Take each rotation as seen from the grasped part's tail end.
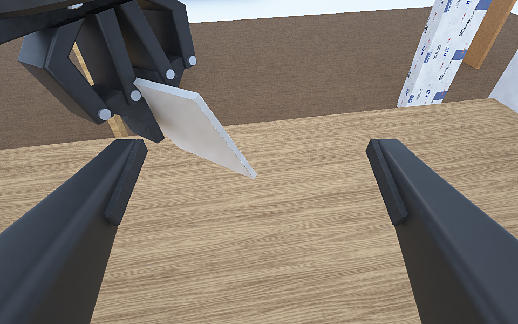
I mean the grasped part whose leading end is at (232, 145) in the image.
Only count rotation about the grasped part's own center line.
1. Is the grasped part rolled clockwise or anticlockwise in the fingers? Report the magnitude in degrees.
18° clockwise
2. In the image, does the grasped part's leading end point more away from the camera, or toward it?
toward
